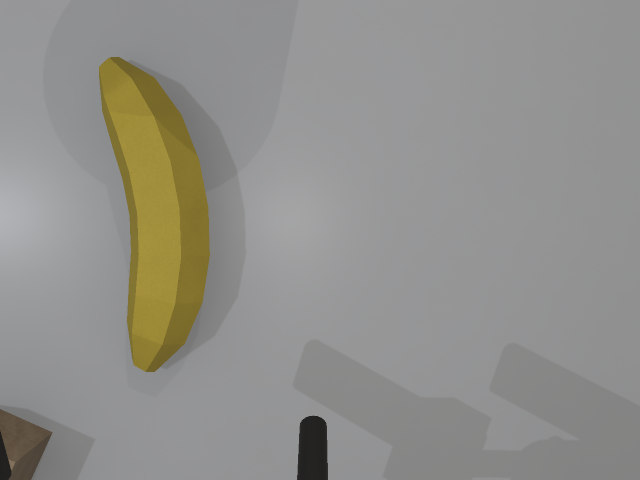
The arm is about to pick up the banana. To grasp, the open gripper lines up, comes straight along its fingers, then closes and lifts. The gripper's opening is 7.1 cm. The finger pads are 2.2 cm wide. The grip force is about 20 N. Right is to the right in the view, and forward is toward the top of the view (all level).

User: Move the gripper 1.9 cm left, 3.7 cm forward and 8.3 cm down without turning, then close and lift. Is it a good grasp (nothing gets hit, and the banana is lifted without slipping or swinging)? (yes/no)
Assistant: yes

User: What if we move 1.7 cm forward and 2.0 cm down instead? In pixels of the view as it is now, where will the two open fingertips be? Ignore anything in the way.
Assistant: [49, 353] and [301, 357]

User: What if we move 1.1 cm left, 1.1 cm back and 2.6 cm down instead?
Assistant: [23, 442] and [264, 446]
